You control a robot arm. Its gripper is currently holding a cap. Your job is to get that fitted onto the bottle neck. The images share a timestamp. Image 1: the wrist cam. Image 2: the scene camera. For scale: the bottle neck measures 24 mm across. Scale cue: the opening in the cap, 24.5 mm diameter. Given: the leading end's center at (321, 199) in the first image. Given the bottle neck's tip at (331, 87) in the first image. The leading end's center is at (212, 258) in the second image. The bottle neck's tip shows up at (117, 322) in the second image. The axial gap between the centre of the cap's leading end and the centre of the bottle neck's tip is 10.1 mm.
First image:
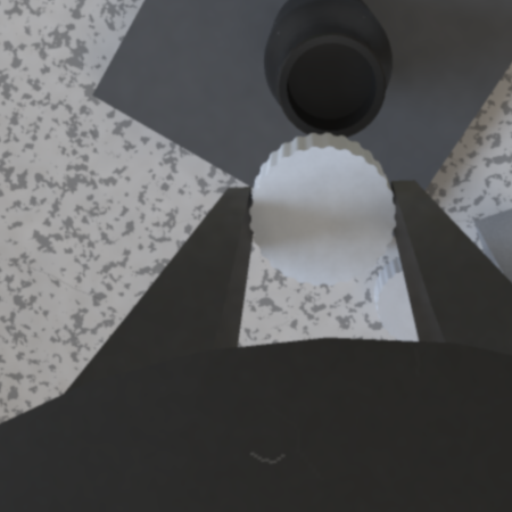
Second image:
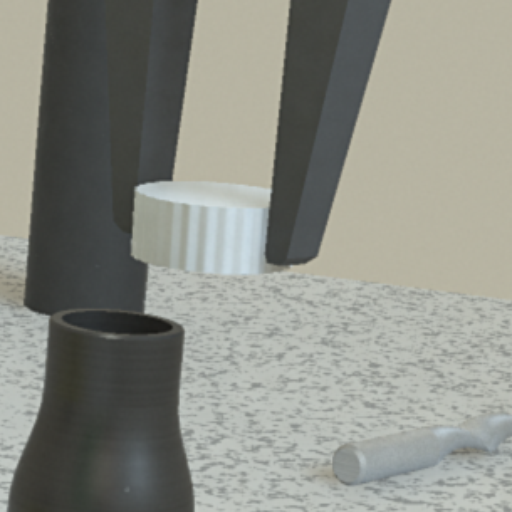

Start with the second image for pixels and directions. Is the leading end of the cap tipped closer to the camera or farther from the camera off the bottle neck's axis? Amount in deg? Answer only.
0 degrees
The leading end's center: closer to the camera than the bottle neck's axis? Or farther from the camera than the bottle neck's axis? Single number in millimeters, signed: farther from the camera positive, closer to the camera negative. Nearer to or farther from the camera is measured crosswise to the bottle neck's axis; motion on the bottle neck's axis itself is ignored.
16.1
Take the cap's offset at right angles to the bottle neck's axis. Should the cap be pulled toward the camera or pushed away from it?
pulled
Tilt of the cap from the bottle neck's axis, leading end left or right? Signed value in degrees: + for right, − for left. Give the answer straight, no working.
1
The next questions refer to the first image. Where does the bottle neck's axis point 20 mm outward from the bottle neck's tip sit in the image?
(334, 106)
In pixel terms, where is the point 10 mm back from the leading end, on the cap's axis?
(322, 214)
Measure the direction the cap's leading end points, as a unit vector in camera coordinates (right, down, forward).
[0.02, -0.23, 0.97]
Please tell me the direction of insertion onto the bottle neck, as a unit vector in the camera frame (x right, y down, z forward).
[0.03, -0.25, 0.97]
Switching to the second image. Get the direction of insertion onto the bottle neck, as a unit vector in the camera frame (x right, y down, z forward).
[-0.11, 0.97, 0.22]
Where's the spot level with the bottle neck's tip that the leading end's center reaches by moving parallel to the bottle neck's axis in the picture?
(207, 313)
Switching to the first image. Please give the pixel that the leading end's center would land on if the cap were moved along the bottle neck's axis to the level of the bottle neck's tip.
(320, 185)
